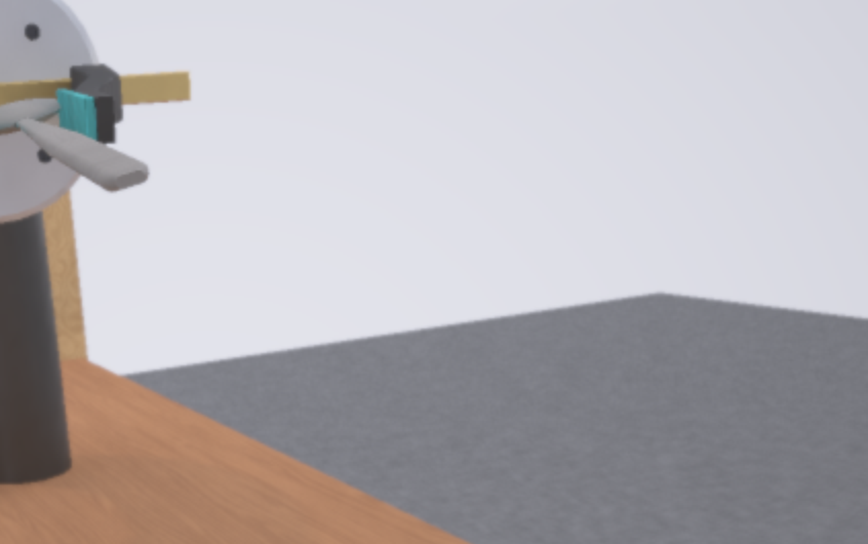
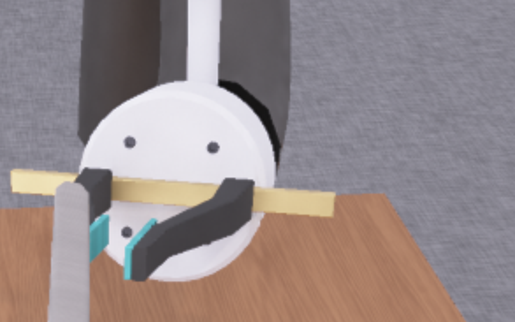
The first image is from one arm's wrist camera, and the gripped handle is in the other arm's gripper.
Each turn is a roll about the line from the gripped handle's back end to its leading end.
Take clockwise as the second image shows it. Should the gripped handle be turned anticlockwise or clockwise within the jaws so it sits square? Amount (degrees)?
12° anticlockwise
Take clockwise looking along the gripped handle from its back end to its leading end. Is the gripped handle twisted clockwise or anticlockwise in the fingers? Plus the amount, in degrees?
12° clockwise
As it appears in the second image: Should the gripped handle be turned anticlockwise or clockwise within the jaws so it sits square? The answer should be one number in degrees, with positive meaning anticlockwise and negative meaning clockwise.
12
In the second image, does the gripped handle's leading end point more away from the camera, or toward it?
Away
